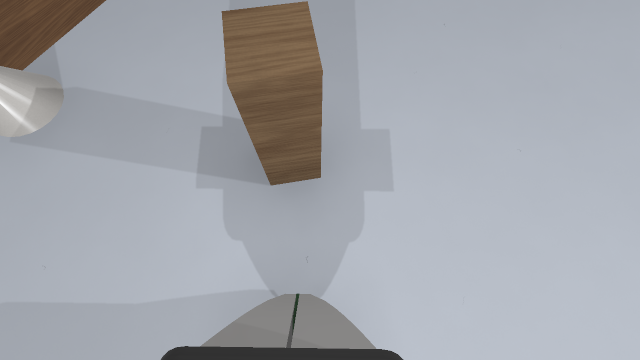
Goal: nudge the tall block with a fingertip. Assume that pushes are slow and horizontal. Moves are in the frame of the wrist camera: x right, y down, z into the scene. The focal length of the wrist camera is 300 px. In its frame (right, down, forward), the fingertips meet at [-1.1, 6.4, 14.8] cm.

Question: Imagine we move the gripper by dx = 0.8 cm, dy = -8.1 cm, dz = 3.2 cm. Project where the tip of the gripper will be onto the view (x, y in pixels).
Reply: [315, 150]

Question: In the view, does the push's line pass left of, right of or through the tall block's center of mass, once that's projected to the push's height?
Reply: Right of it

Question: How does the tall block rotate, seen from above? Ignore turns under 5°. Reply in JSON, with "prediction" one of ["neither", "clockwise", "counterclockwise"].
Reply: {"prediction": "counterclockwise"}
